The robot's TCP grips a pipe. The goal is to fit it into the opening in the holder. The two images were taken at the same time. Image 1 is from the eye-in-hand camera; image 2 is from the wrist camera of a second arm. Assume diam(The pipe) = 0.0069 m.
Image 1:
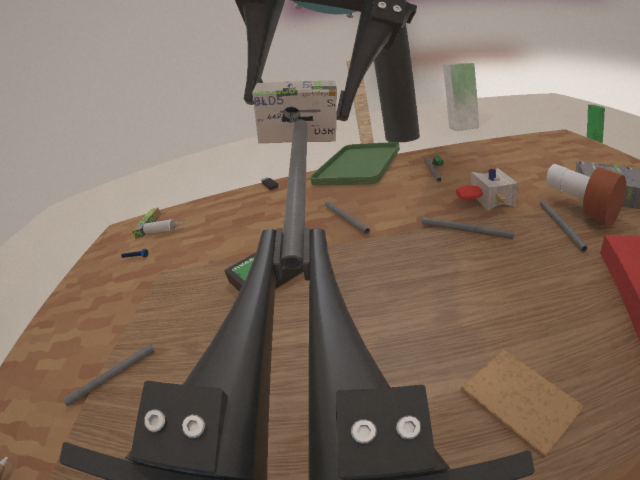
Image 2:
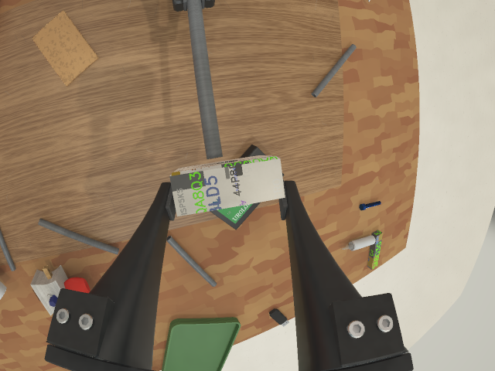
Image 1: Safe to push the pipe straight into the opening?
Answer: No. Swing the pipe's tail end 2° toward the viewer, pivoting on its leading end. Move the pipe 0.005 m to the left and 0.004 m toward the viewer. Then push it straight in.

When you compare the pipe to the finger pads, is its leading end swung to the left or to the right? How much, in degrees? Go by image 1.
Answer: 0°

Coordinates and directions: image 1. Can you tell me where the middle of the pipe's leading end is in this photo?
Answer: x=300, y=125

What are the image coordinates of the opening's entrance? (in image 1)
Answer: x=291, y=114

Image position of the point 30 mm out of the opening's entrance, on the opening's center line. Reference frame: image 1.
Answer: x=286, y=141

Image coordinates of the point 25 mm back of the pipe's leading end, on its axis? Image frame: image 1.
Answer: x=298, y=151

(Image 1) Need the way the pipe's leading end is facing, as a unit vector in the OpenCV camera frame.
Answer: [-0.02, -0.73, 0.69]

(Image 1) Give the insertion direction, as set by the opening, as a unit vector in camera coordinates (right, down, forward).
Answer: [-0.01, -0.69, 0.72]

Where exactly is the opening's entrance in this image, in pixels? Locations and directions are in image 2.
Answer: x=227, y=161

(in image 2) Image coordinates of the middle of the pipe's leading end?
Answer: x=214, y=157

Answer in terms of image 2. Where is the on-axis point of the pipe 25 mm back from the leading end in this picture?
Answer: x=206, y=101

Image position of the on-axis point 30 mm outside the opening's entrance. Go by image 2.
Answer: x=217, y=90

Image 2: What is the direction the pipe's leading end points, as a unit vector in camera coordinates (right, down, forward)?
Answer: [0.15, 0.98, 0.11]

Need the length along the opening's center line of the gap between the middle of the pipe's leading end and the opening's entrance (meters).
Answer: 0.002 m

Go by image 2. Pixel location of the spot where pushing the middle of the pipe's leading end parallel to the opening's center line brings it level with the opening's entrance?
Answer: x=215, y=163

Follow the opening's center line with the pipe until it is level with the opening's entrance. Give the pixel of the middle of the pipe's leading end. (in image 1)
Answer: x=300, y=123

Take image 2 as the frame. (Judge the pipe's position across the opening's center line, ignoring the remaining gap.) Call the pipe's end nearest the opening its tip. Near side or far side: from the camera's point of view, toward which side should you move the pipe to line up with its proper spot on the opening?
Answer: Near side

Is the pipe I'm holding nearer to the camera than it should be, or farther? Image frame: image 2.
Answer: It's farther than it should be.
